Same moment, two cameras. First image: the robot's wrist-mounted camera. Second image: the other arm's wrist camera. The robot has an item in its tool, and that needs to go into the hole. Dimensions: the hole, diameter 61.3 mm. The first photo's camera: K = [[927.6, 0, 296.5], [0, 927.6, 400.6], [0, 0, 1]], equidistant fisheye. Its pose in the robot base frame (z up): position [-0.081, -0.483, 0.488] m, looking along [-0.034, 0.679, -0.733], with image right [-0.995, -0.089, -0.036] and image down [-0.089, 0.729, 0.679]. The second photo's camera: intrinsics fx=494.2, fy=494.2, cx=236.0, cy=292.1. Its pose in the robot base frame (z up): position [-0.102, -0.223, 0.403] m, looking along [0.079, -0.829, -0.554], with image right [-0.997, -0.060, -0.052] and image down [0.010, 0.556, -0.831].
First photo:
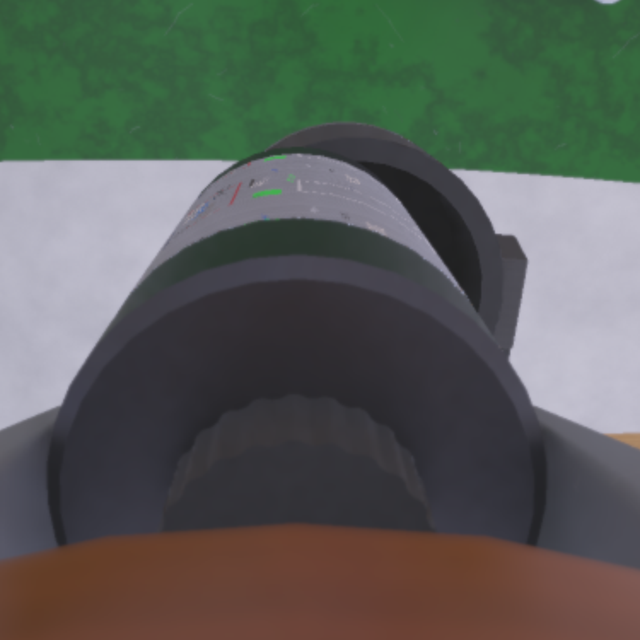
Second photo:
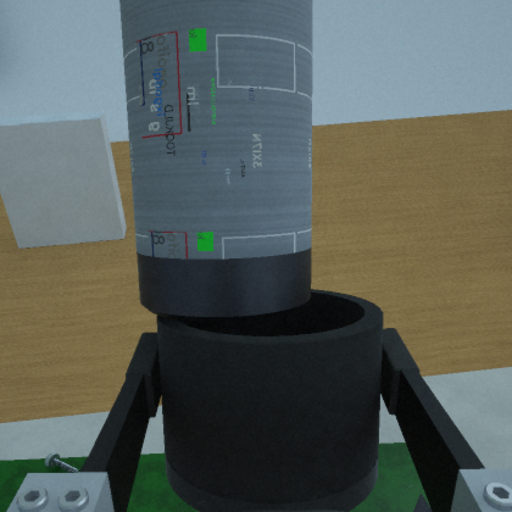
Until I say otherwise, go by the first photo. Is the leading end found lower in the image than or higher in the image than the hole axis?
higher

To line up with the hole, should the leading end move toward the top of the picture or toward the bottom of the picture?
down

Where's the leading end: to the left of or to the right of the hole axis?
left

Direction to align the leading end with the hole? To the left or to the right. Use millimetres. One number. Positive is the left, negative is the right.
-13.9
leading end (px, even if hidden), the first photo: [296, 266]
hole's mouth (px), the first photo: [355, 289]
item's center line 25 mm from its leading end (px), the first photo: [296, 292]
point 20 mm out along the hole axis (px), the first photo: [360, 311]
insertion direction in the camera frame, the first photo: [0.00, -0.36, 0.93]
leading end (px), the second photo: [225, 301]
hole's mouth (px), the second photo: [268, 309]
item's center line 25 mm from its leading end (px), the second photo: [223, 226]
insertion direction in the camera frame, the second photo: [0.03, 0.98, 0.20]
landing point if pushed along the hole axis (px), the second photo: [226, 306]
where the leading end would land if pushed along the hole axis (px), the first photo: [296, 265]
